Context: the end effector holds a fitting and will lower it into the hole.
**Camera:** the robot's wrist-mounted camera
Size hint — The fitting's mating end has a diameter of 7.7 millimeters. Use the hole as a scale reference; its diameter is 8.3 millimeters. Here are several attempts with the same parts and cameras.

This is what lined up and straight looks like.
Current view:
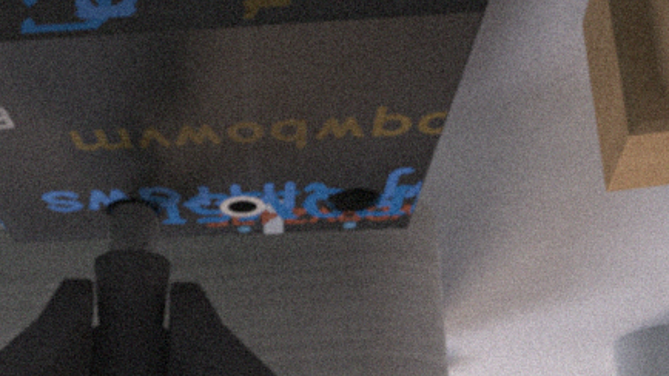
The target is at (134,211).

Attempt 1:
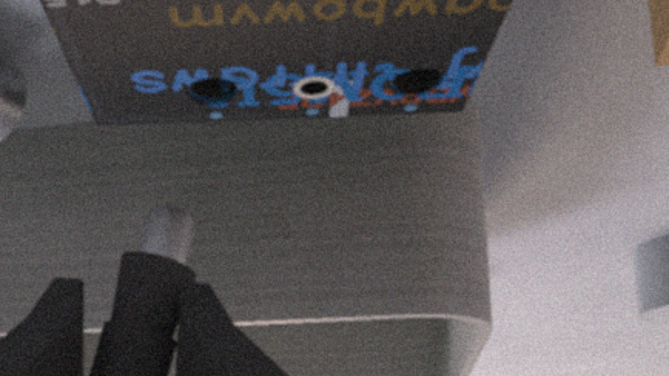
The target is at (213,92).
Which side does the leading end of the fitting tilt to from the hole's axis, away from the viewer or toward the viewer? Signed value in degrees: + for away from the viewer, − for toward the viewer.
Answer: 0
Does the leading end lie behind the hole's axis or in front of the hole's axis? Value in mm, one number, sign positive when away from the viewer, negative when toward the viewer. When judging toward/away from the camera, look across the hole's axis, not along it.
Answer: -7.4
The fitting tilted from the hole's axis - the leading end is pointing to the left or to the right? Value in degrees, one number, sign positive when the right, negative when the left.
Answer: 14
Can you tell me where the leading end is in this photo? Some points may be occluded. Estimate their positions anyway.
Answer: (173,213)
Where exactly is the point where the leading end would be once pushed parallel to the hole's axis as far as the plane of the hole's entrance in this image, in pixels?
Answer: (176,67)

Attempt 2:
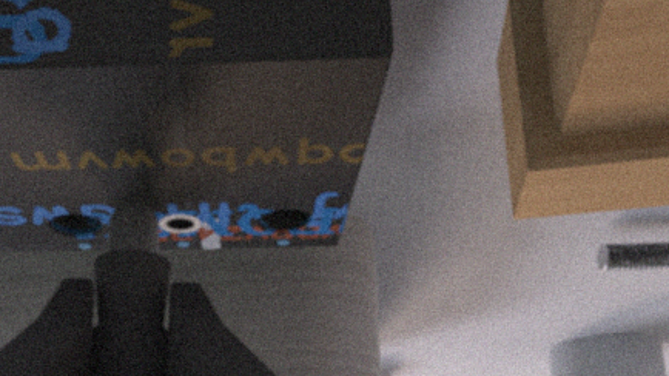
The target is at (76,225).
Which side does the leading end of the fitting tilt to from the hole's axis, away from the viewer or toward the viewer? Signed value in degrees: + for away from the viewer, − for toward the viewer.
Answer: 0
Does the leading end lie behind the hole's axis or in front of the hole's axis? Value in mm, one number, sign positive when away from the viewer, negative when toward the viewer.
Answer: -6.7
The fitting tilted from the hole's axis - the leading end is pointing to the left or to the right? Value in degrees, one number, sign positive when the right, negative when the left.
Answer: 0
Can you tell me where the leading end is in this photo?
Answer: (134,211)
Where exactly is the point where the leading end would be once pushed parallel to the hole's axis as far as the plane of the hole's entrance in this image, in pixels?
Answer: (134,210)

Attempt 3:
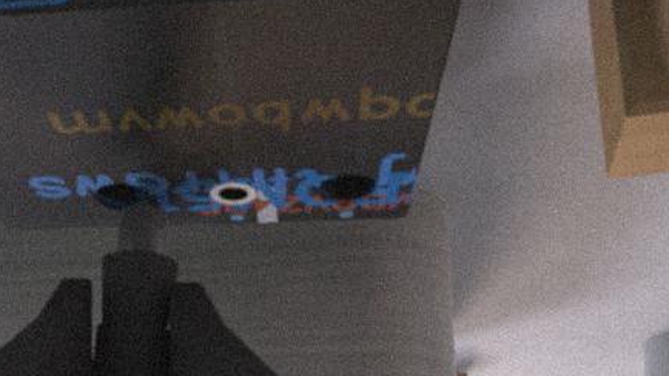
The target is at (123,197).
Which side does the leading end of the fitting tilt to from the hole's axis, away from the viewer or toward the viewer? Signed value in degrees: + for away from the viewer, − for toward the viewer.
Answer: 0
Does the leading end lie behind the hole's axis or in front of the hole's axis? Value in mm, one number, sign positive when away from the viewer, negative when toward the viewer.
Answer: 2.3
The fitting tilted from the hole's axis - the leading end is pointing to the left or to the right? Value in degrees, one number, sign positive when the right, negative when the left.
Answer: 2
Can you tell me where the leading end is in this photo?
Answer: (145,212)
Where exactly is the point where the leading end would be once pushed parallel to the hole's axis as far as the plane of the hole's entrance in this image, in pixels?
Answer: (145,206)

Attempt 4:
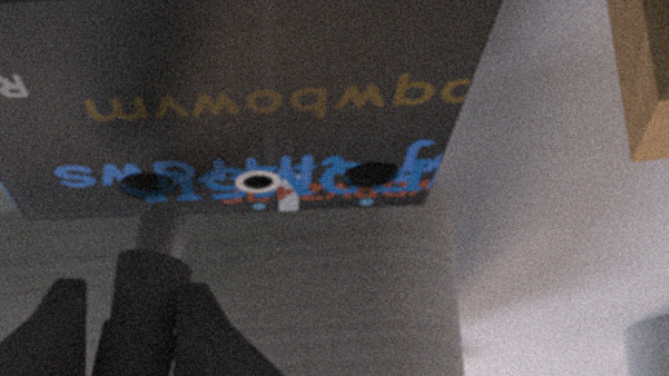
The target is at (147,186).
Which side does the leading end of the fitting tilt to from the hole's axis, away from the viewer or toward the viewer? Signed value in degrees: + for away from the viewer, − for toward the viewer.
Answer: 1
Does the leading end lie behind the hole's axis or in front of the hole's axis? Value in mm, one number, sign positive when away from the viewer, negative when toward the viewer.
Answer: 3.2
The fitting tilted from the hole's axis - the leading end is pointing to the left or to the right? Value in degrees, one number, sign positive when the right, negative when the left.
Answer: 11
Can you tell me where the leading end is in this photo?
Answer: (166,215)
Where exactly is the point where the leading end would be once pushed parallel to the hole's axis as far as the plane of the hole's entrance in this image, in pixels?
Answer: (166,197)

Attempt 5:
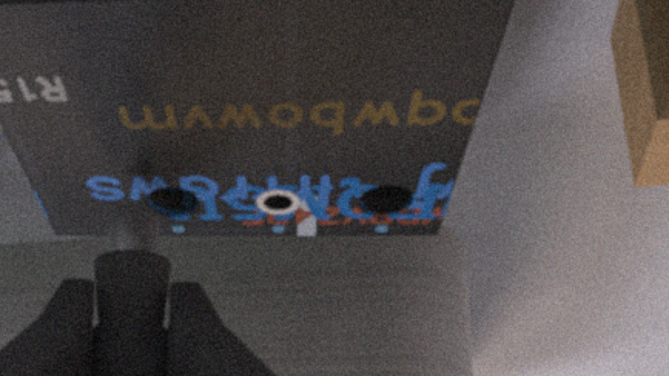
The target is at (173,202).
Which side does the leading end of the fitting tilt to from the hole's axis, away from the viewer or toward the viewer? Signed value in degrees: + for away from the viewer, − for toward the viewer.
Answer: -6
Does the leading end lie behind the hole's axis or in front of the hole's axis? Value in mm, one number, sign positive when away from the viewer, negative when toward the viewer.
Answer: -3.0
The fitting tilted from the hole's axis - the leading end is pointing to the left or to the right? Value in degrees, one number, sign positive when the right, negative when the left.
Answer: -4
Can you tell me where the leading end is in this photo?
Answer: (134,211)
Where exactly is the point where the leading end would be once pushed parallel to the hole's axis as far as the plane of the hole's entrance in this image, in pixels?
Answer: (136,188)

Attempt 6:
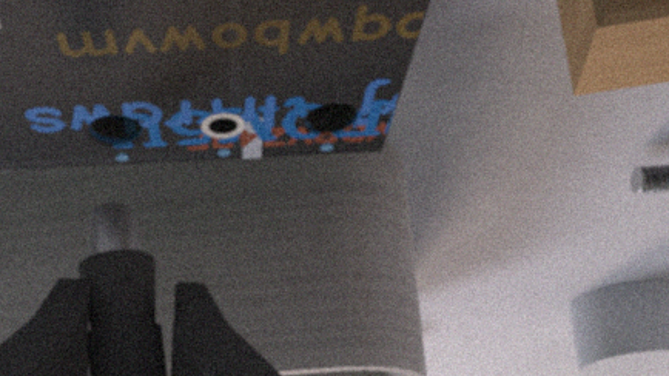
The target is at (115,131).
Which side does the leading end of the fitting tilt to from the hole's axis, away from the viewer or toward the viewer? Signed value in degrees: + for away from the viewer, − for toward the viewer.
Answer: -2
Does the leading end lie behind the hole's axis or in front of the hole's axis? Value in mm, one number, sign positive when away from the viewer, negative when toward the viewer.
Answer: 1.7
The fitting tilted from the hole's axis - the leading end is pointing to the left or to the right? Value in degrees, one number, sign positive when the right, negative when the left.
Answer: -6
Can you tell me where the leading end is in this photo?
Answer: (110,211)
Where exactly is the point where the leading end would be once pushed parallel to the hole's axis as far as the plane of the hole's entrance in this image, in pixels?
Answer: (111,137)

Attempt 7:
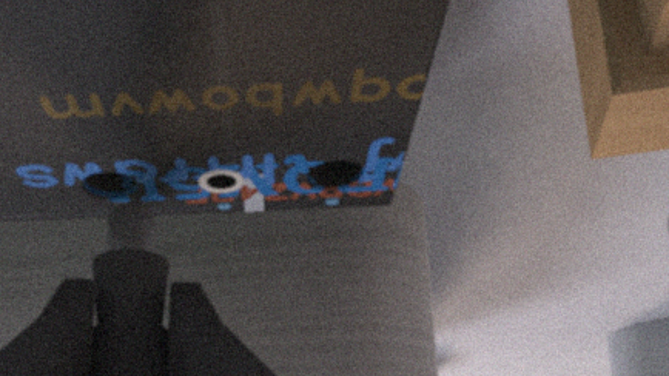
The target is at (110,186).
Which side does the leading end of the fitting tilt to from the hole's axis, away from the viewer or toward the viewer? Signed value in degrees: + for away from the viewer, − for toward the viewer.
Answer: 0
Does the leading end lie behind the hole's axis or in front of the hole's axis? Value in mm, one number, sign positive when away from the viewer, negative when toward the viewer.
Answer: 3.6
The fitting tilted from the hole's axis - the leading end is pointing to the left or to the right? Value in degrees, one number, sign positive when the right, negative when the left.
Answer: -1
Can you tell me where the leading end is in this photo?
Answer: (131,212)
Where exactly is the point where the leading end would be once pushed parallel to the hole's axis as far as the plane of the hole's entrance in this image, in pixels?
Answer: (131,198)
